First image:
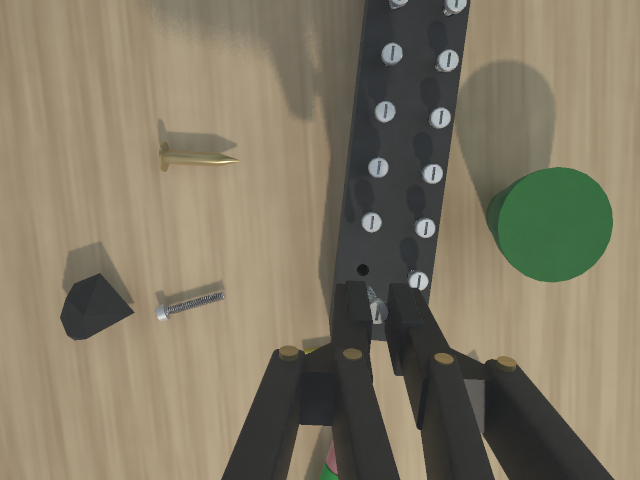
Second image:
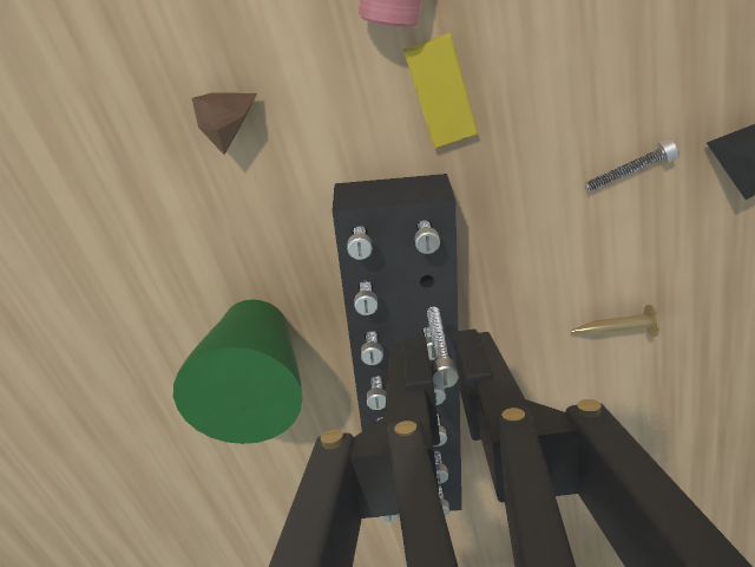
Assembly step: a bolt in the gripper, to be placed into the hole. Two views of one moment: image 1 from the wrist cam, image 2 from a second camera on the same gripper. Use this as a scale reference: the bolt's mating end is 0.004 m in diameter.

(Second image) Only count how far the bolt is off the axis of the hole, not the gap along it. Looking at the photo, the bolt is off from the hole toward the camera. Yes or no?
Yes
